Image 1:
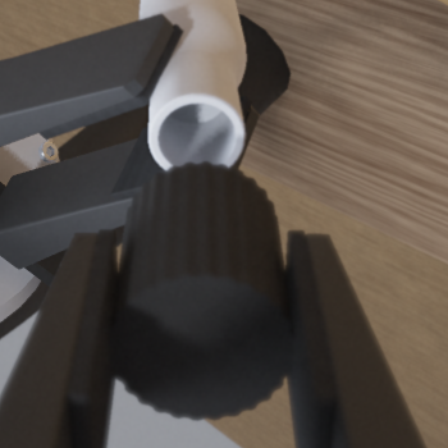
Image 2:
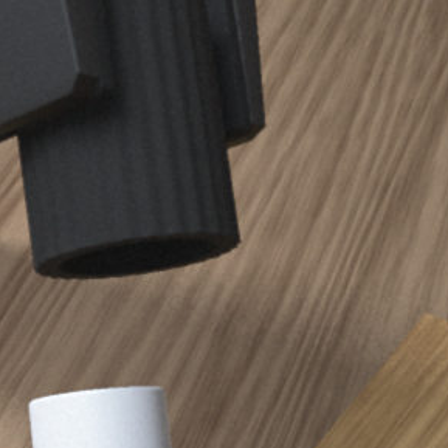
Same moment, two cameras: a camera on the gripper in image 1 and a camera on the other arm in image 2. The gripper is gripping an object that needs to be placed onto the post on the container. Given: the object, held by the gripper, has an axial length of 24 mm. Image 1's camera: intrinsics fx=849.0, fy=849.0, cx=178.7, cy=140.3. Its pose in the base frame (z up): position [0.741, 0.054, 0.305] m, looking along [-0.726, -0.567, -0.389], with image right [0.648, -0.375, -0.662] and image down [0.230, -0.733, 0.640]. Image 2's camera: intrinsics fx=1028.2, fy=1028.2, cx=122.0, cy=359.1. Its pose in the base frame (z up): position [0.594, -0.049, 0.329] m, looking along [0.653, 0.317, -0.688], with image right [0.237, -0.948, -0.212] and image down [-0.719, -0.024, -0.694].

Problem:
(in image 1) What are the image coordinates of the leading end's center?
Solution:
[201, 228]
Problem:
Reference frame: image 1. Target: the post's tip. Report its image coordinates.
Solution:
[197, 138]
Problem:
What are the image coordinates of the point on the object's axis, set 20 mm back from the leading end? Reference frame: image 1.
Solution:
[201, 328]
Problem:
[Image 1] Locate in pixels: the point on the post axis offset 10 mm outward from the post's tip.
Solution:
[199, 174]
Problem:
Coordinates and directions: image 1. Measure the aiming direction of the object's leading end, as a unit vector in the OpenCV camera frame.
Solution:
[0.02, -0.46, 0.89]
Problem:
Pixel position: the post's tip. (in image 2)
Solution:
[96, 395]
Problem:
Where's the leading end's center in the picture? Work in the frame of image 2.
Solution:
[137, 258]
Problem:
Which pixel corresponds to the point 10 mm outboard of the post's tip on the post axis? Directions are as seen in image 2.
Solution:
[86, 295]
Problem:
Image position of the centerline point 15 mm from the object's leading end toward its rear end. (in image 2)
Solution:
[116, 106]
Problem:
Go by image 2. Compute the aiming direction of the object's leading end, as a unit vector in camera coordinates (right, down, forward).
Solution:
[0.13, 0.99, -0.08]
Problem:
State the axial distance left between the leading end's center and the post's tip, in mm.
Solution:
12.4 mm
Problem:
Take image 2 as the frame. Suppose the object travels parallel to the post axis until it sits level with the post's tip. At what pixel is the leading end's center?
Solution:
[151, 385]
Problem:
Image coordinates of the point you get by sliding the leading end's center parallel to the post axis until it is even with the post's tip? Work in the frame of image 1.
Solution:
[198, 180]
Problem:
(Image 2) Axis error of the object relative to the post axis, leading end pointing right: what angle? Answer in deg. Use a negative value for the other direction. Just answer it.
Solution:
1
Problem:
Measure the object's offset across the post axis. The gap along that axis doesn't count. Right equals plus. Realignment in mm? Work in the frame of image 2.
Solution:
-5.3 mm
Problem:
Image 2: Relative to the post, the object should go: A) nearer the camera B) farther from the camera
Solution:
B
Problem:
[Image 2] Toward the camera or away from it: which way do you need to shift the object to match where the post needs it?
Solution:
Away
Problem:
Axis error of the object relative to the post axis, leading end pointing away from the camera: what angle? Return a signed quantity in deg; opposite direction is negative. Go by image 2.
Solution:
2
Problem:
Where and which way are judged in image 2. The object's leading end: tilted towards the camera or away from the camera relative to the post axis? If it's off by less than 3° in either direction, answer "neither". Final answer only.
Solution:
neither
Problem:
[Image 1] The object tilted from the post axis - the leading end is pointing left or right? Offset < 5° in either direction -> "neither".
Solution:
neither
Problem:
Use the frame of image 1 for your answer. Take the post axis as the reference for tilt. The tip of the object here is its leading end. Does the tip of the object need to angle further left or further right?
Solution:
Further left
